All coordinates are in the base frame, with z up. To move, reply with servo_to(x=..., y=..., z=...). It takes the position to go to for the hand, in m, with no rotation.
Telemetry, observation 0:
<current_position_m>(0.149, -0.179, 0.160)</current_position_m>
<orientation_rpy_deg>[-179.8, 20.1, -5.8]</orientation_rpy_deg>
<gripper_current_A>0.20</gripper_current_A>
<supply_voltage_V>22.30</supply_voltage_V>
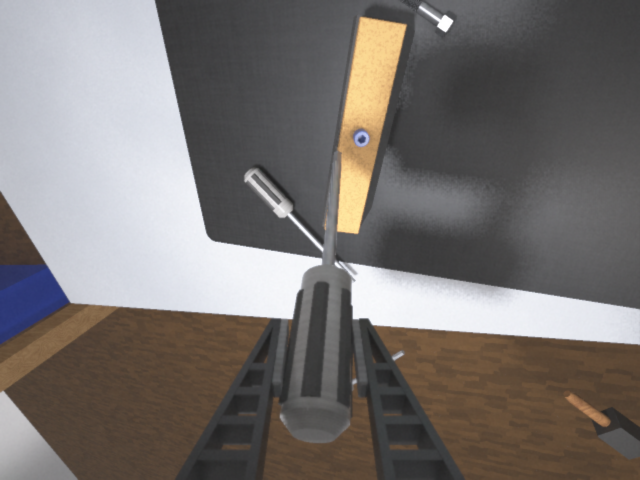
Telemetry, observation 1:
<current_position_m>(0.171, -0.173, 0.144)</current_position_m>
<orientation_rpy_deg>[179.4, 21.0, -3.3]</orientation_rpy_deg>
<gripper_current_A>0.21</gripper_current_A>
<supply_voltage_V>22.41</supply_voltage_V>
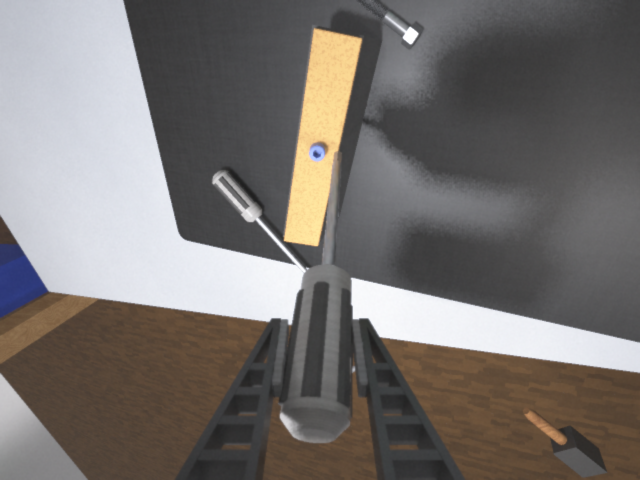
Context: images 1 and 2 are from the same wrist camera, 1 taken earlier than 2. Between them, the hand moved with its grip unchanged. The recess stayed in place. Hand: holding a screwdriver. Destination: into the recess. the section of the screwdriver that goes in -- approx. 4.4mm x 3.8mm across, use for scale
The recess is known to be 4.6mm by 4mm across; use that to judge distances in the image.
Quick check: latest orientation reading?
[179.4, 21.0, -3.3]
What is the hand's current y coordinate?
-0.173
